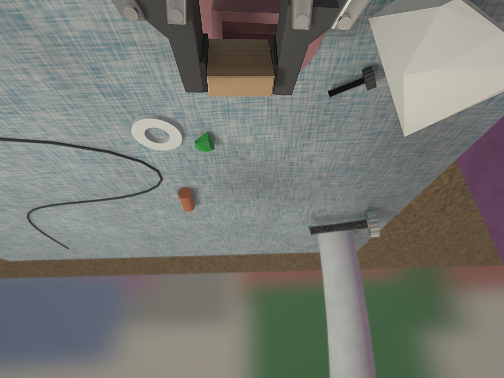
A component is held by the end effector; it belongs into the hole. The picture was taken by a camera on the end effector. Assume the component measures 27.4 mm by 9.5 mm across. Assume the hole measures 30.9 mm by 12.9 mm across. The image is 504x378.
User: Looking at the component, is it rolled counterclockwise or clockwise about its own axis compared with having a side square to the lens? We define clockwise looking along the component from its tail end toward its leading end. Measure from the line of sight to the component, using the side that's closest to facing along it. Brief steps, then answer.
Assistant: Across its leading end, its midline runs from (211, 48) to (265, 49)
Square to the camera, that would run from (211, 50) to (265, 47)
So it's rolled about 4° clockwise
Answer: clockwise
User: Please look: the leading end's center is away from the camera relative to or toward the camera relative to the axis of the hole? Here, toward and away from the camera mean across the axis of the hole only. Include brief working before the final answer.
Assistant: Leading end at (238, 48), hole at (251, 35)
Gap along the axis ≈ 13.7 mm
Pushed straight in, it lands at (238, 31)
Its miss has a component of 3.5 px toward the camera
Scale that way ≈ 1.92 px/mm
Offset = 3.5 / 1.92 = 1.8 mm
Answer: toward
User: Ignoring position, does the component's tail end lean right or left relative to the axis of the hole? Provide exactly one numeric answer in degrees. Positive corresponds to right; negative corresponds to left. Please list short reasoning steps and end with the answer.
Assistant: Leading end at (238, 48)
30 mm back along its center line: (240, 84)
If it were straight, that would be at (237, 92)
The difference has a component of 3.1 px right
At about 2.35 px/mm, that's 3.1 / 2.35 = 1.3 mm
Its tail end leans asin(1.3 / 30) = 2° that way, so its leading end points left
Answer: 2
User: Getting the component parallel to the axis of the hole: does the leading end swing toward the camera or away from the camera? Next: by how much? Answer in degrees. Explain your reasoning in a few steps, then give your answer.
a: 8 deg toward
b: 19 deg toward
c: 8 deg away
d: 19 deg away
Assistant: If it were straight, the component would be seen about 34° from end-on
It's seen about 26° from end-on
Its tail end leans 34 - 26 = 8° toward the camera, so its leading end points away from the camera
Answer: a
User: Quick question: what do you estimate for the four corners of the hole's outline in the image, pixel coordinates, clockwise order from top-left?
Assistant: (221, 20), (283, 24), (279, 48), (222, 45)
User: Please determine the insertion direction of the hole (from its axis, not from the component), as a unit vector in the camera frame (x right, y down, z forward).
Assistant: [-0.02, -0.88, 0.48]
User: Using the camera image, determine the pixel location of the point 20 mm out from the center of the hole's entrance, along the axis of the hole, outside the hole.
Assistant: (252, 60)
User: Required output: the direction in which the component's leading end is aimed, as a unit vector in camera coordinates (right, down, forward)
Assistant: [-0.06, -0.81, 0.59]
